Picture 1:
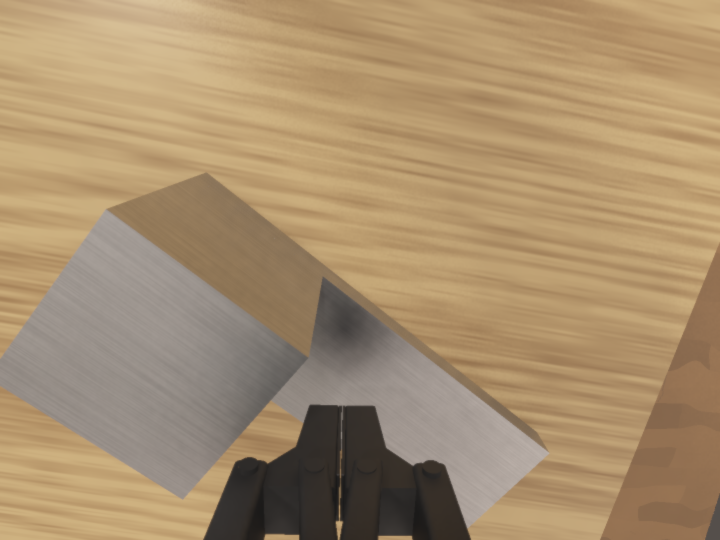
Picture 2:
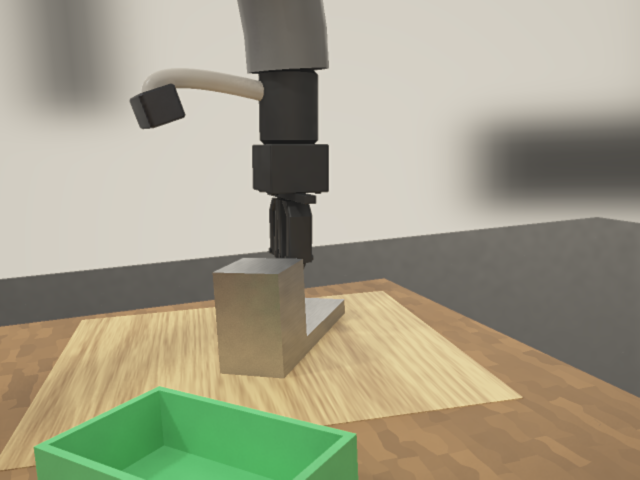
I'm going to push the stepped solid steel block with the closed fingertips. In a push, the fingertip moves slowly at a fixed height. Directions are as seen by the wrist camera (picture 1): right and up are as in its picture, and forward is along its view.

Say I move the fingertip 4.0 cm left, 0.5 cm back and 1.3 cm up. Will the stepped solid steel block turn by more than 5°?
Yes.

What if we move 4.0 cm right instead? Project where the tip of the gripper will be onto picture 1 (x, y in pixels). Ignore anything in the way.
(479, 425)

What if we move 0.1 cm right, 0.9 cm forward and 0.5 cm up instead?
(347, 402)

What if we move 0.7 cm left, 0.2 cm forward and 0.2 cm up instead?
(317, 418)

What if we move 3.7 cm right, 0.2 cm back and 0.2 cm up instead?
(472, 421)
